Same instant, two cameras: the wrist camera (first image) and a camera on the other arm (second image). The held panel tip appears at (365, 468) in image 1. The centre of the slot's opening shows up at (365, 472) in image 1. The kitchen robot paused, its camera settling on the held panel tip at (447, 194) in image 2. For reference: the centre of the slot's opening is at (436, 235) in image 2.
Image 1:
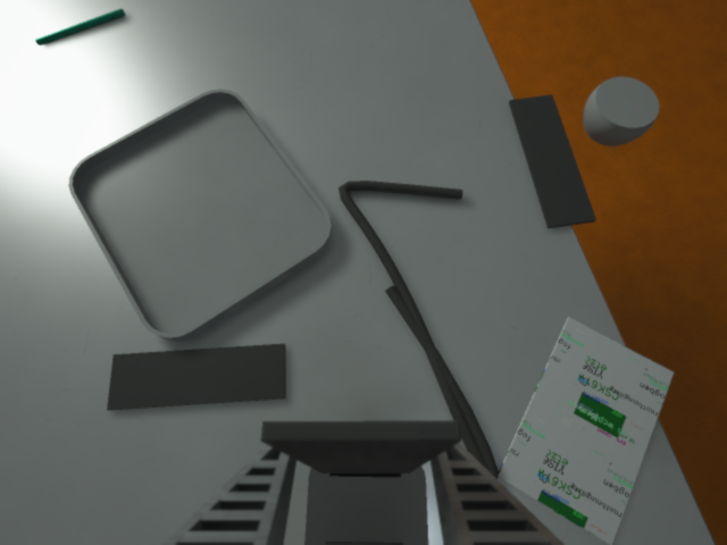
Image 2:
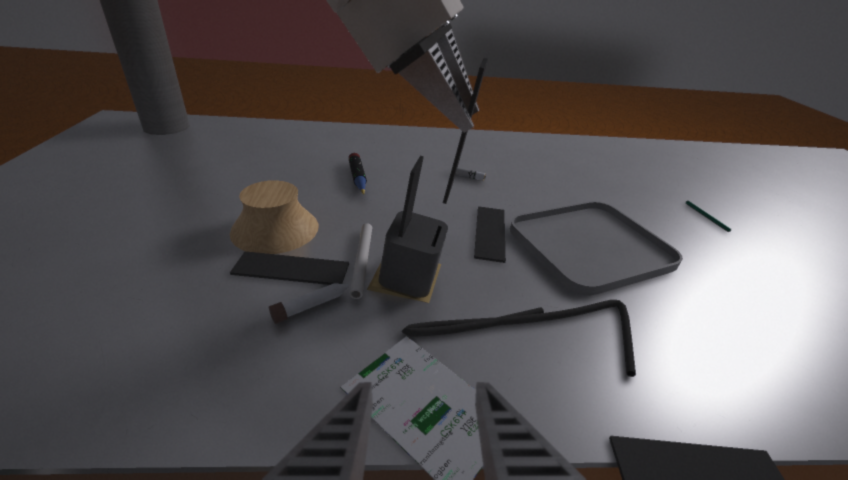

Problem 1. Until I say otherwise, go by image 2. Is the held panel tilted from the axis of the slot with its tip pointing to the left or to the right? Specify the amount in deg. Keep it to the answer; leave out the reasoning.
left, 1°
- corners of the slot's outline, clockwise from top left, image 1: (329, 468), (401, 469), (401, 477), (329, 476)
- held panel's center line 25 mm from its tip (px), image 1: (364, 463)
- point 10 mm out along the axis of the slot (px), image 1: (365, 472)
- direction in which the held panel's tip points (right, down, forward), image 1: [0.01, 0.45, 0.89]
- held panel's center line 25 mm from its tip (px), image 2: (455, 165)
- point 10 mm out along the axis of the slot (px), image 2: (439, 226)
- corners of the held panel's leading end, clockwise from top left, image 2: (448, 185), (452, 186), (446, 204), (442, 203)
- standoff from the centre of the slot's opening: 41.1 mm
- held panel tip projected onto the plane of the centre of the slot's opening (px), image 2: (436, 235)
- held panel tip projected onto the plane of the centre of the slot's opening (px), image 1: (365, 472)
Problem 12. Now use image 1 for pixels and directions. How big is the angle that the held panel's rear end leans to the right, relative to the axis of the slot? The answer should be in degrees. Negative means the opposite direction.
0
